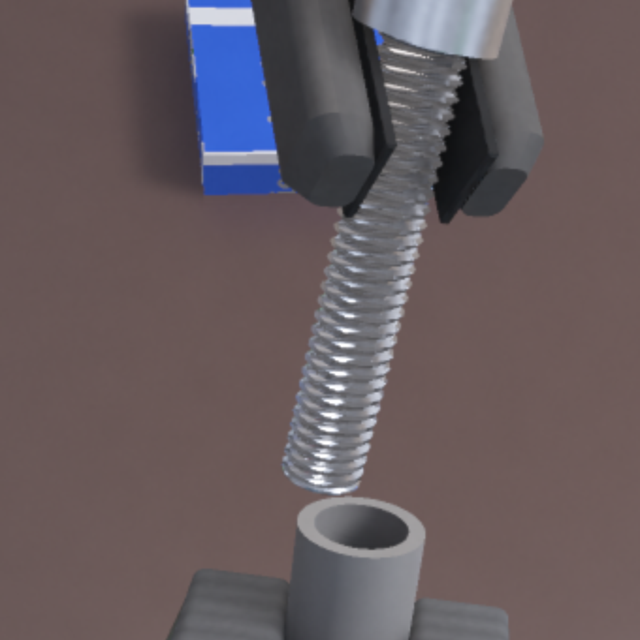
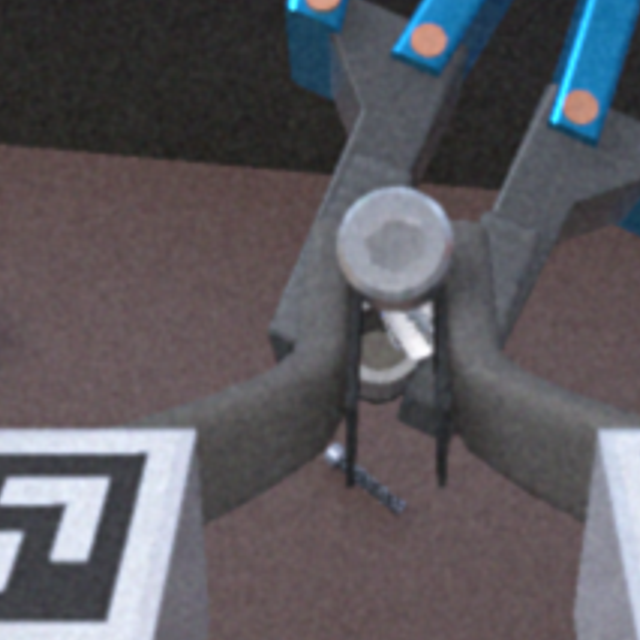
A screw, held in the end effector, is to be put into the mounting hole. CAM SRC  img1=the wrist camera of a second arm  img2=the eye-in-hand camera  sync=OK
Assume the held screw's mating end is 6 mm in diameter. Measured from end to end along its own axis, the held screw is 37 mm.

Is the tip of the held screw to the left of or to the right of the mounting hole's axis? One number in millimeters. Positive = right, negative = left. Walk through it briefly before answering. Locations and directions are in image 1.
Tip at [320, 476], mounting hole at [361, 526]
Gap along the axis ≈ 4.5 mm
Pushed straight in, it lands at [314, 530]
Its miss has a component of 46.9 px left
Scale that way ≈ 13.42 px/mm
Offset = 46.9 / 13.42 = 3.5 mm
Answer: -3.5
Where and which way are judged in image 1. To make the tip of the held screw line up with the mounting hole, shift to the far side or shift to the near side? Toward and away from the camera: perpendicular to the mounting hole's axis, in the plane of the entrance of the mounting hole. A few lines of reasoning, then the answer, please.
Tip at [320, 476], mounting hole at [361, 526]
Gap along the axis ≈ 4.5 mm
Pushed straight in, it lands at [314, 530]
Its miss has a component of 10.2 px to the near side
Scale that way ≈ 6.19 px/mm
Offset = 10.2 / 6.19 = 1.6 mm
Answer: far side
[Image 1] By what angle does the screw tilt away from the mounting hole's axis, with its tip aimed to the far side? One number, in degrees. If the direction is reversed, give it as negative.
1
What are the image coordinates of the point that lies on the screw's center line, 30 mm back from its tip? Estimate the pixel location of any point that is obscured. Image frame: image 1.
[419, 62]
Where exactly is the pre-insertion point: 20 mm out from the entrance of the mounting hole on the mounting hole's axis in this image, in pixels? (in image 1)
[396, 273]
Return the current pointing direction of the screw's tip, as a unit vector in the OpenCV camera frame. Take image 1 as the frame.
[-0.27, 0.85, 0.44]
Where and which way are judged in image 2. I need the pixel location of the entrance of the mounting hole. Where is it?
[380, 337]
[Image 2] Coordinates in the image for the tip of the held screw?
[416, 330]
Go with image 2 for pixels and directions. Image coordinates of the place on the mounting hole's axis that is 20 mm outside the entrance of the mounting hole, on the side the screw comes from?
[382, 310]
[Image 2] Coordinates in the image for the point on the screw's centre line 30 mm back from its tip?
[399, 262]
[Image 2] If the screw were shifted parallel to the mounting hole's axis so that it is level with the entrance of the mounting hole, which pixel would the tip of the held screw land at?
[415, 335]
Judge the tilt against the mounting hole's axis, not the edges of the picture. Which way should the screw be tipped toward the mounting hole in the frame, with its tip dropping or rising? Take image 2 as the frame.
rising
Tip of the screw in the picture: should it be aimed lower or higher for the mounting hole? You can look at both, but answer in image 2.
higher
